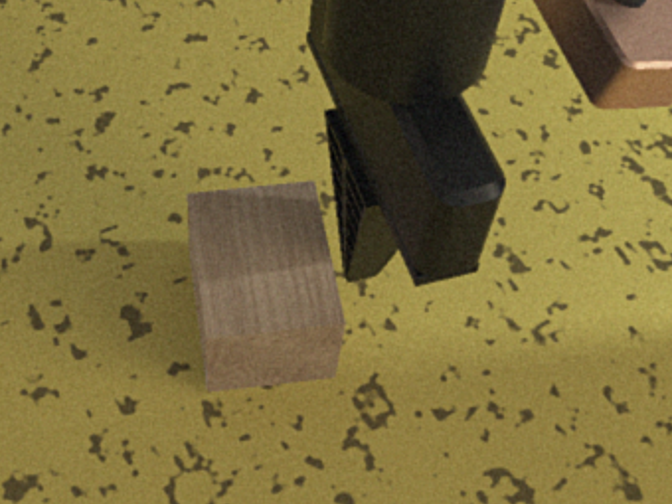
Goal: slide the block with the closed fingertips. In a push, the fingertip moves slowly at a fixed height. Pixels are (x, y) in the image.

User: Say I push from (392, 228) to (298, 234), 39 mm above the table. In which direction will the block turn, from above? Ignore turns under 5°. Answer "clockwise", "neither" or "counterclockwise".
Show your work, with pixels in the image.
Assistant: In the image, it goes mostly left.
The center of mass is at (261, 285). Projected to the push's height, it's at (262, 265).
The push's line passes above the center of mass.
Pushing left, above the center of mass, turns it counterclockwise.
Answer: counterclockwise
